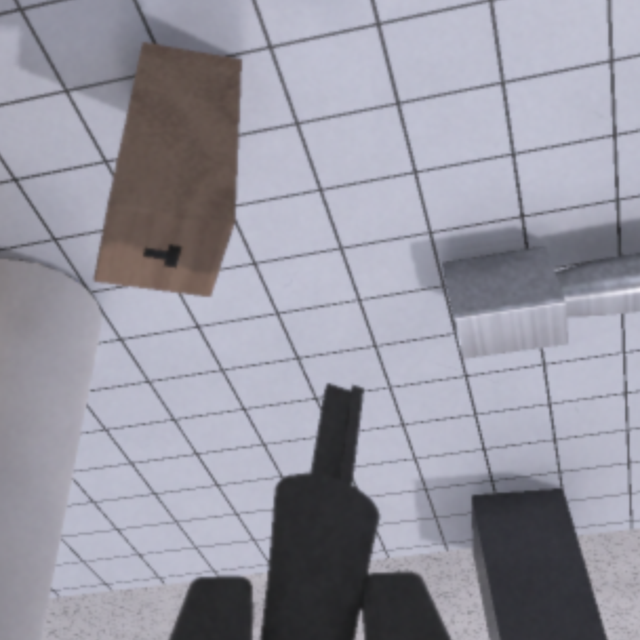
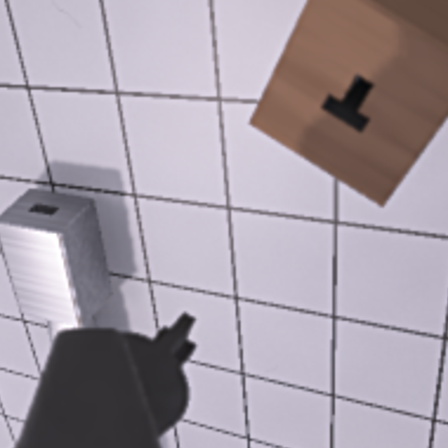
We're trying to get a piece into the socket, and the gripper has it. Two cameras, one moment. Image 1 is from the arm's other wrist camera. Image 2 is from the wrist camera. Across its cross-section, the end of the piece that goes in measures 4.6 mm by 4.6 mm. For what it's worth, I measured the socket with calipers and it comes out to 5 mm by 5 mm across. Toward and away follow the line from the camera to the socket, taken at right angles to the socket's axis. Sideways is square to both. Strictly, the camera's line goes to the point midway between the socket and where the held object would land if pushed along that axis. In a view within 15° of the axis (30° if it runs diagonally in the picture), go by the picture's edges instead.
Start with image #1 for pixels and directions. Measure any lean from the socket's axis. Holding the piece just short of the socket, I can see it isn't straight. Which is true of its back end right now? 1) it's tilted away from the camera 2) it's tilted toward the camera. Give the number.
2
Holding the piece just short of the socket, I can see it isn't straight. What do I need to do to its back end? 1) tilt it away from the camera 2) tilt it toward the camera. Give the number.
1
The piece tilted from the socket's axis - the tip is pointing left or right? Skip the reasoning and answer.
Right
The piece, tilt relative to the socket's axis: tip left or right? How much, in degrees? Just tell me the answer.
Right, 13.4°
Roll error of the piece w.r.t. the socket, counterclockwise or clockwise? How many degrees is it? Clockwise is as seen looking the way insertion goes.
Counterclockwise, 3.7°
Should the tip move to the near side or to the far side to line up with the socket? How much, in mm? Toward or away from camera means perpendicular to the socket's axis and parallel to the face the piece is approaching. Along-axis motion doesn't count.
Near side, 7.4 mm
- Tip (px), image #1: (342, 391)
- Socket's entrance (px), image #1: (161, 254)
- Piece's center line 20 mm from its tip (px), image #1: (315, 577)
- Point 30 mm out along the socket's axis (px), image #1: (128, 507)
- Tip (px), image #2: (183, 329)
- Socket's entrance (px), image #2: (352, 100)
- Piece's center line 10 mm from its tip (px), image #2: (148, 369)
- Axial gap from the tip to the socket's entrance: 14.3 mm
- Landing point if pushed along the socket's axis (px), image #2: (237, 261)
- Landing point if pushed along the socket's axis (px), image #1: (334, 288)
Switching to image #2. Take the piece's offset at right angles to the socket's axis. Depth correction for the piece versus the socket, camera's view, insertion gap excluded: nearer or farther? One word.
nearer
